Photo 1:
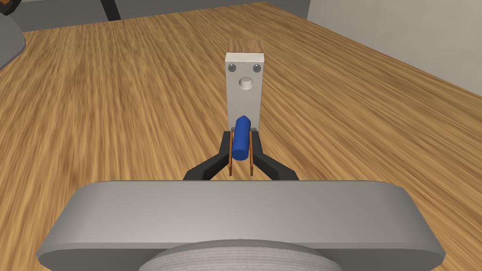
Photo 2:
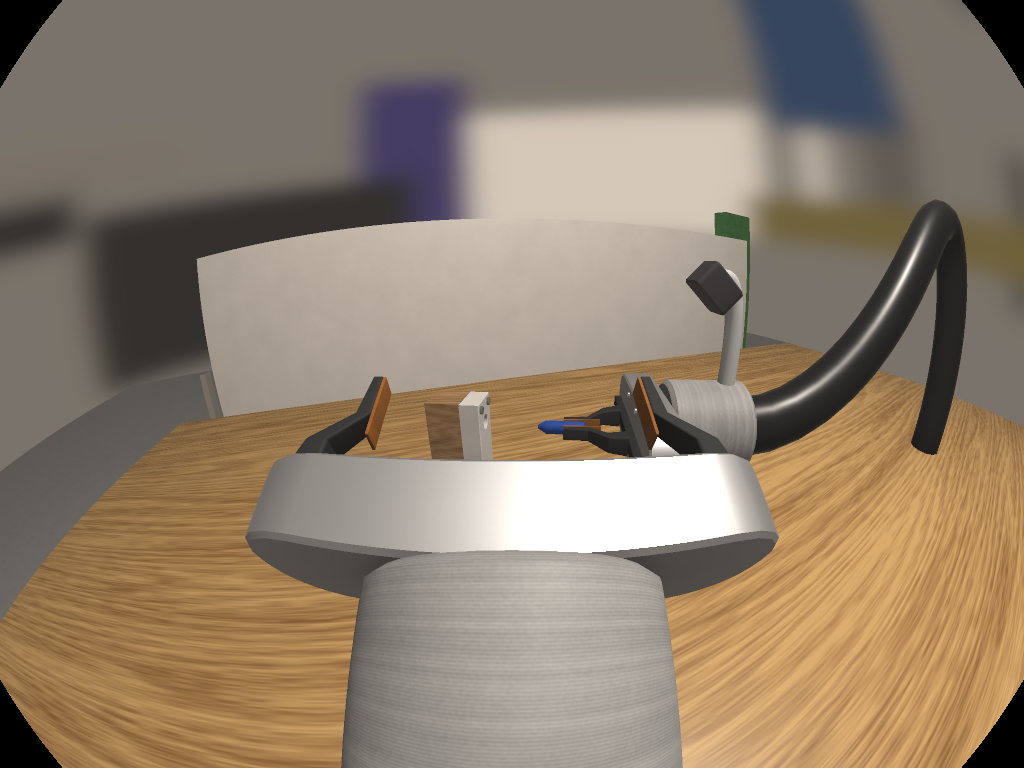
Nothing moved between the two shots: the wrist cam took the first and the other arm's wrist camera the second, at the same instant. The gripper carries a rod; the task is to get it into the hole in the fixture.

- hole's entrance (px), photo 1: (245, 83)
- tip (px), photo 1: (244, 117)
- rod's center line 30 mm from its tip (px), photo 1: (240, 148)
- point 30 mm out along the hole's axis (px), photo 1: (244, 104)
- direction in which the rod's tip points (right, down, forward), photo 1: [0.08, -0.70, 0.71]
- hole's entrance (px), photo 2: (485, 421)
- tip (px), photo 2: (538, 426)
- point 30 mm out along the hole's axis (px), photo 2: (523, 422)
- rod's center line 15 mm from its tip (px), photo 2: (557, 427)
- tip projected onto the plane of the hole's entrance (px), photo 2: (485, 424)
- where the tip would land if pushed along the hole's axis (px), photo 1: (245, 86)
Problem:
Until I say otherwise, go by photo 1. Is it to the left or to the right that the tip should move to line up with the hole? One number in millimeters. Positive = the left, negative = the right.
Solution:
-0.2
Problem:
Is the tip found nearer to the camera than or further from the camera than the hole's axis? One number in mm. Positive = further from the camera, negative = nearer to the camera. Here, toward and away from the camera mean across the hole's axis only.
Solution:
+2.5
